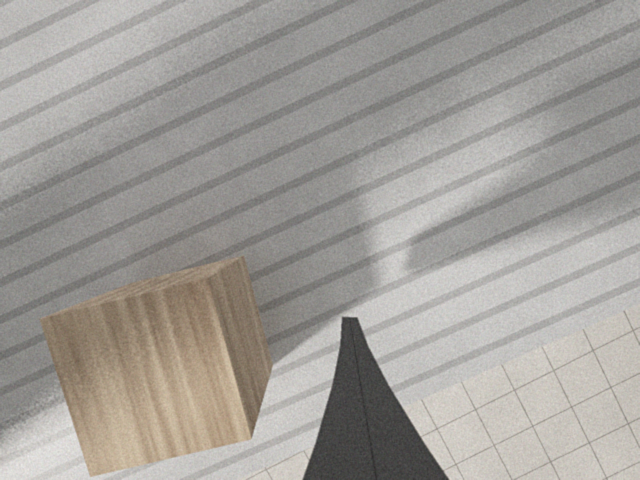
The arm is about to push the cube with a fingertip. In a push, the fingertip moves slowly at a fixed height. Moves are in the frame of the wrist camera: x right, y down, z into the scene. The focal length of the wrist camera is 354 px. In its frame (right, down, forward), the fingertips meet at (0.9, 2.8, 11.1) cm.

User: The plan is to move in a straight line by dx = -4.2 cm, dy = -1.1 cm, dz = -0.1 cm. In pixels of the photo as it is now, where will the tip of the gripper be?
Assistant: (212, 295)

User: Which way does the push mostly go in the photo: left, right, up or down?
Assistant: left

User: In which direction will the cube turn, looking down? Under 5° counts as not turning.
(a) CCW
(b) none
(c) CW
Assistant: a

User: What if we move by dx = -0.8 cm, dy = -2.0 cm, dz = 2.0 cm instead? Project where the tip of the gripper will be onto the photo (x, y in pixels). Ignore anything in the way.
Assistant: (322, 262)

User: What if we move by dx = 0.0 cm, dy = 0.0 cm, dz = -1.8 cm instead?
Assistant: (353, 348)

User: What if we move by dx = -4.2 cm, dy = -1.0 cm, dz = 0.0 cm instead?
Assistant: (214, 300)

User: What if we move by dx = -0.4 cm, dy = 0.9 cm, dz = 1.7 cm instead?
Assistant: (333, 342)

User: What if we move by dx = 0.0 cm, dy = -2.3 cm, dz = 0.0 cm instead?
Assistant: (348, 256)

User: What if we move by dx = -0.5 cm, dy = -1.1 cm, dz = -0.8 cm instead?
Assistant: (332, 298)
